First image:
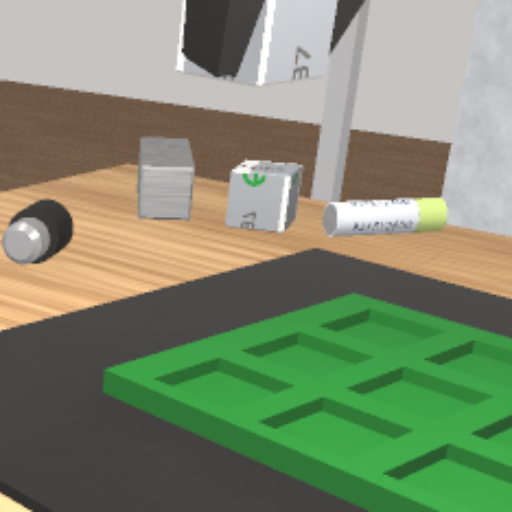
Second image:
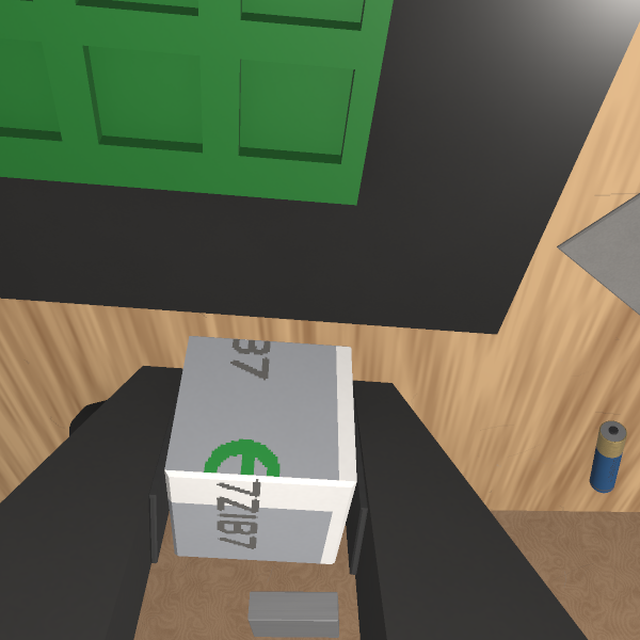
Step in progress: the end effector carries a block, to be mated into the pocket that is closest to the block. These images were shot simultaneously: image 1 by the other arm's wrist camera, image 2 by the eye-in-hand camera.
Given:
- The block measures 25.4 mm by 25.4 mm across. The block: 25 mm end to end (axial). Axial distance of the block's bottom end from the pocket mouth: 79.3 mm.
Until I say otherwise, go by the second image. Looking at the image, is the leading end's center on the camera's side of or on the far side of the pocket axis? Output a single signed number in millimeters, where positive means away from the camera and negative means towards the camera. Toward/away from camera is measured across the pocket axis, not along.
4
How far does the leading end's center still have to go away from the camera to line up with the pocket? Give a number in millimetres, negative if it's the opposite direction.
-4
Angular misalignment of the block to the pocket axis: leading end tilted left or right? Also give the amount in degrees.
0°
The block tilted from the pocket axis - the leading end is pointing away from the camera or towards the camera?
Away
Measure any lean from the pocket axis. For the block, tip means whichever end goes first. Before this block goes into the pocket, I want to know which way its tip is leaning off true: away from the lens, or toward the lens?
Away from the lens
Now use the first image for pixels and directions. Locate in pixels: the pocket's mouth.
(223, 382)
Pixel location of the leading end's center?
(249, 75)
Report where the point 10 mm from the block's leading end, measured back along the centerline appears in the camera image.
(255, 31)
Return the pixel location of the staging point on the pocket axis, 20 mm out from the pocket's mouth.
(231, 312)
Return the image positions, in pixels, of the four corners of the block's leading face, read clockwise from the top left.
(179, 72), (244, 64), (321, 77), (256, 86)
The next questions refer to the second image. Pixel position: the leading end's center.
(267, 387)
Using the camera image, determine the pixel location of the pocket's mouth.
(293, 115)
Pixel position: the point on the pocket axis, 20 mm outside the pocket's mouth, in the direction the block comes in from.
(290, 162)
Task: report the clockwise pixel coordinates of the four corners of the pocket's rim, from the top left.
(239, 59), (355, 69), (341, 164), (238, 155)
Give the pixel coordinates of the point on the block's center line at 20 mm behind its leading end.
(259, 495)
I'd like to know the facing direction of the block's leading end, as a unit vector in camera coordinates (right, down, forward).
[0.02, -0.71, 0.71]
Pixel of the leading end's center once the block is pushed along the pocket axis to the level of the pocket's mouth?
(286, 128)
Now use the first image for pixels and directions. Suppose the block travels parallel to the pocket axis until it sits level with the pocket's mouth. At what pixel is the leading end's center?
(216, 376)
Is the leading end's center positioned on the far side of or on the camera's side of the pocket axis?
Far side
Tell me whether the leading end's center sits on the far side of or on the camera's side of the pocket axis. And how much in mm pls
Far side, 4 mm
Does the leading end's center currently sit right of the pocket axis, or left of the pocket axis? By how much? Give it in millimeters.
Left, 2 mm
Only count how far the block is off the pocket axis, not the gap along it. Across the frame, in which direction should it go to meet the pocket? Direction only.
right
